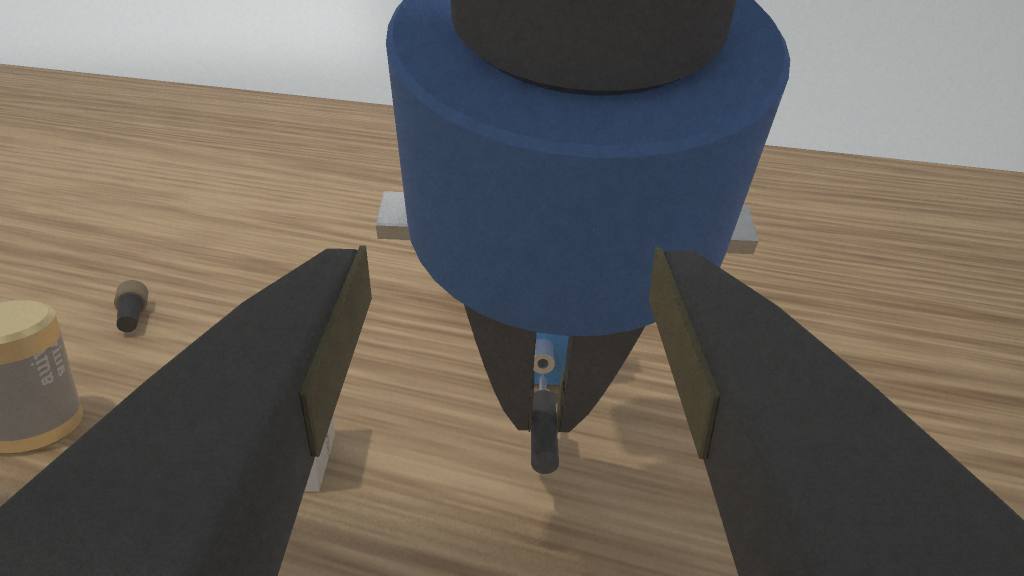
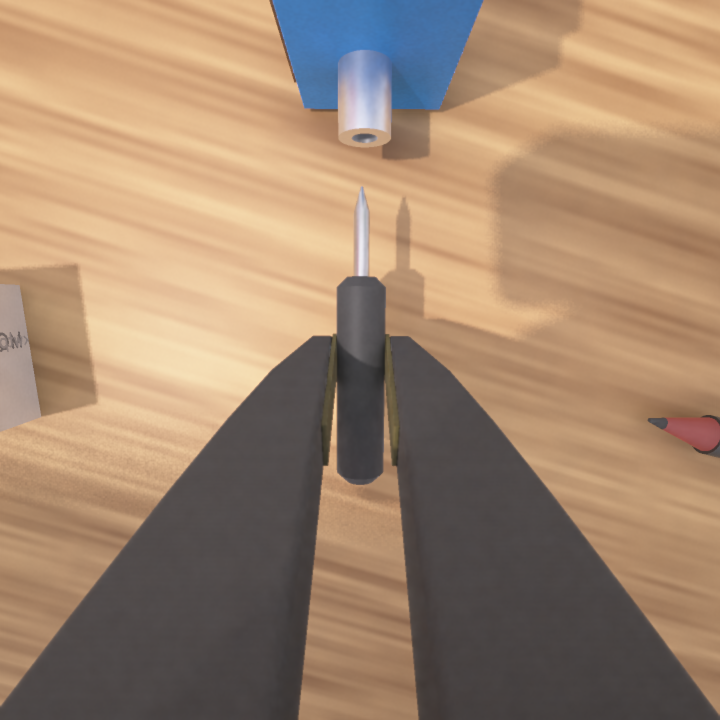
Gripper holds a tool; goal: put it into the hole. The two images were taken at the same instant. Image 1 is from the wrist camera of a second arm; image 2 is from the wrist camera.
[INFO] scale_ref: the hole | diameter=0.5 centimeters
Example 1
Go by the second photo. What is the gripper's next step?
It's lined up and straight, so guide it straight in.
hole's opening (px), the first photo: [543, 363]
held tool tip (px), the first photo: [542, 374]
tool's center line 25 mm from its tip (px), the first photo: [543, 408]
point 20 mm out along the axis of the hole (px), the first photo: [543, 389]
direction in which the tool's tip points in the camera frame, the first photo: [0.02, -0.43, 0.90]
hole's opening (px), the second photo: [364, 138]
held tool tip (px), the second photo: [362, 186]
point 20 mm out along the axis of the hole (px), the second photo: [364, 244]
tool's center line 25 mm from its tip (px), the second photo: [361, 315]
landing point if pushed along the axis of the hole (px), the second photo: [362, 137]
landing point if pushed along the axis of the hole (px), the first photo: [541, 362]

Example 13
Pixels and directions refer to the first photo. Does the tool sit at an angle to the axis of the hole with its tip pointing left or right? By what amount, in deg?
0°
